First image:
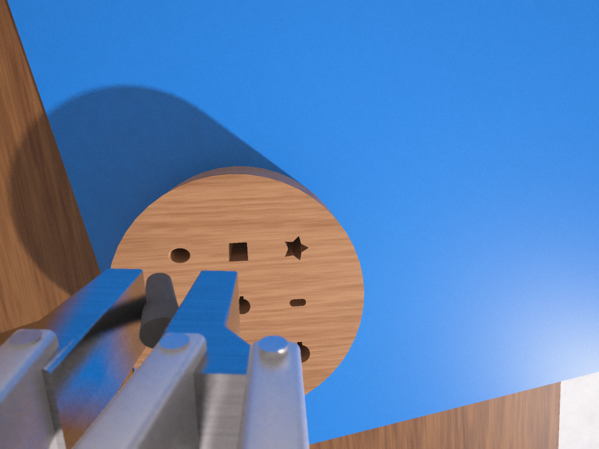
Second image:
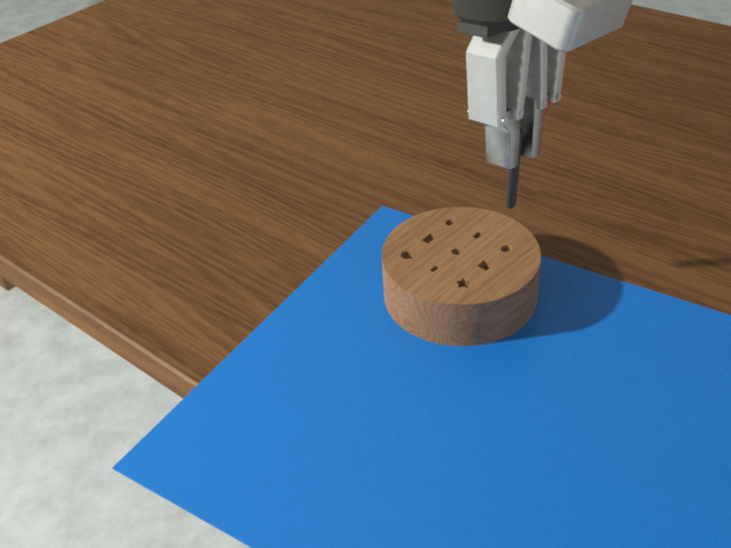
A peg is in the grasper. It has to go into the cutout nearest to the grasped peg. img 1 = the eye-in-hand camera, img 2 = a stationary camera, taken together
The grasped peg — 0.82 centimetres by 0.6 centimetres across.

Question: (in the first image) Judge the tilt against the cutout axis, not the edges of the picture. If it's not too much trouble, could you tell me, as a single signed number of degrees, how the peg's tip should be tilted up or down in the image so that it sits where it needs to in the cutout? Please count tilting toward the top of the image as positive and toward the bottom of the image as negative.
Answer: +10.5°

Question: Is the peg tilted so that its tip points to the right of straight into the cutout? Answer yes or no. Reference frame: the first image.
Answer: no

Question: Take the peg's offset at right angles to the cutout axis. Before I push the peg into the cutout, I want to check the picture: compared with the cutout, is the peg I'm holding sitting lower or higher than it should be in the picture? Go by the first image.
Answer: higher
